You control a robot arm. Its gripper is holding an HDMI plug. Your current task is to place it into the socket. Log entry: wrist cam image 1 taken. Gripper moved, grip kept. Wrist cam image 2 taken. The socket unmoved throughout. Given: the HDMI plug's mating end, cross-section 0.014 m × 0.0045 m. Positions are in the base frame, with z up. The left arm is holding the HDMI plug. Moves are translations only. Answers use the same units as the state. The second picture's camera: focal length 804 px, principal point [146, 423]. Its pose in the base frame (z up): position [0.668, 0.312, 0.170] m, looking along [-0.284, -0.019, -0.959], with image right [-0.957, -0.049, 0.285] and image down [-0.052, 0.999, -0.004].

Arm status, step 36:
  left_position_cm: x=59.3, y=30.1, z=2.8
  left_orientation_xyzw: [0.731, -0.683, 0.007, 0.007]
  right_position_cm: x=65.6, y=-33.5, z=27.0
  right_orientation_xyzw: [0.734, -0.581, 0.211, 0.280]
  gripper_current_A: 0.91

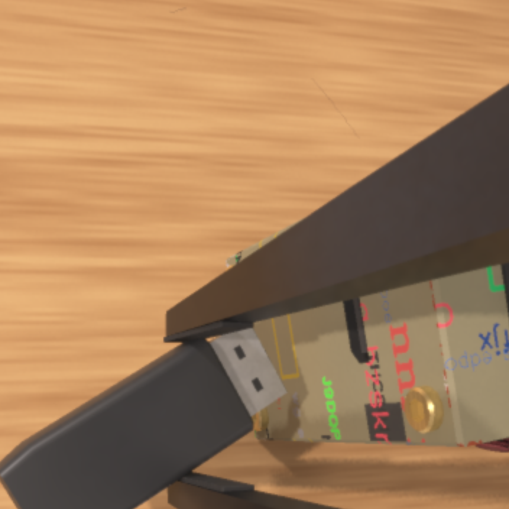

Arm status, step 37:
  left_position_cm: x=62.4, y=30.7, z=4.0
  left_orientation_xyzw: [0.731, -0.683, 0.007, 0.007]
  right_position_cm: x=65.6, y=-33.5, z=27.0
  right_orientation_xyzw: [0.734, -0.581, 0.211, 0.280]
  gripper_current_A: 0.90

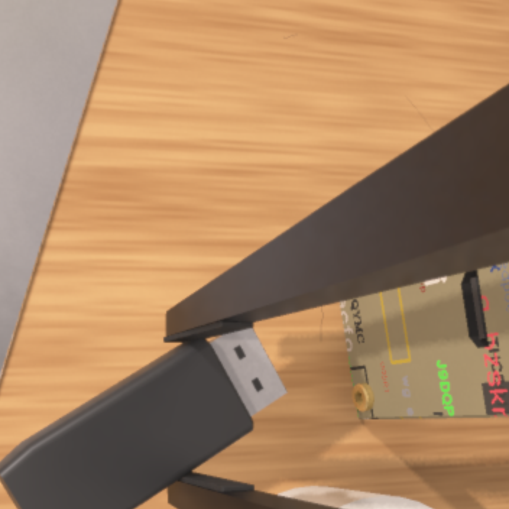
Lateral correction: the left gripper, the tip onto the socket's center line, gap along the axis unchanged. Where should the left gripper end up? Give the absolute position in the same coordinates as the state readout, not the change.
x=62.4, y=30.5, z=4.2
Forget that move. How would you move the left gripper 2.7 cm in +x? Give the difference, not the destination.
x=2.7, y=0.0, z=0.0
